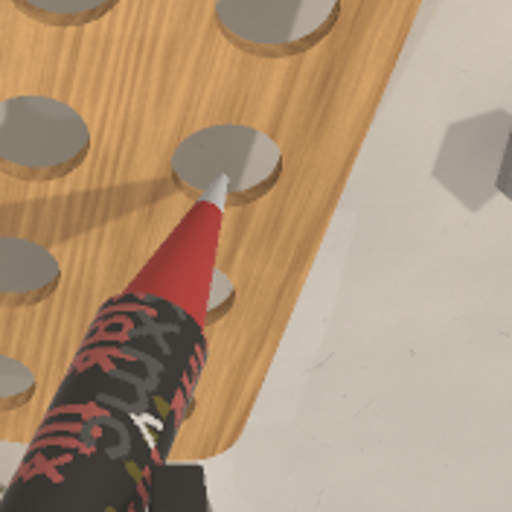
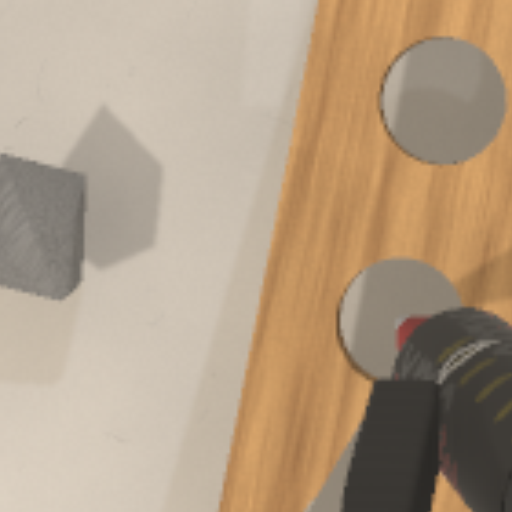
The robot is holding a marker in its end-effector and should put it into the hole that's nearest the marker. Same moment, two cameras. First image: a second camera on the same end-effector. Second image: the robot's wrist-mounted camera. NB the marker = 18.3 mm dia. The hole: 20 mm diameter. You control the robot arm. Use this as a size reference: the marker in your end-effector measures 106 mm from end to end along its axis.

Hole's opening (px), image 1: [226, 167]

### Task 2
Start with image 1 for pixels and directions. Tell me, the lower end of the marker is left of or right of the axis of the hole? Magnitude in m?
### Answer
0.001 m left
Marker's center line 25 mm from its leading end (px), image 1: [181, 270]

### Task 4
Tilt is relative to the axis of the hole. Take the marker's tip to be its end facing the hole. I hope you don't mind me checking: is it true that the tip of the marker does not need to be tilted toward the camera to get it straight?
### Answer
No
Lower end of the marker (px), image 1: [223, 177]
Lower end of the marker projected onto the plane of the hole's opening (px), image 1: [222, 169]

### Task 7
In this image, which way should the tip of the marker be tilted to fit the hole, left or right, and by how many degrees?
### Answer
Left, 19 degrees

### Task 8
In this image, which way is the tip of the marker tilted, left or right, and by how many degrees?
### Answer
Right, 19 degrees
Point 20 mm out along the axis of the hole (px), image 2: [379, 344]
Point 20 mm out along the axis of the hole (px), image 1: [233, 247]
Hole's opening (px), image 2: [400, 323]
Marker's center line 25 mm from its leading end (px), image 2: [436, 355]
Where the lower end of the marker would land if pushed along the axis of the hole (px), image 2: [404, 320]
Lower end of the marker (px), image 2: [402, 322]

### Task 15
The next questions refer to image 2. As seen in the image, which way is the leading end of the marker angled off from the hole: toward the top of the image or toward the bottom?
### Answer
top

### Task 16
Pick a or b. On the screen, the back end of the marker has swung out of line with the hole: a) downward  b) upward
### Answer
a
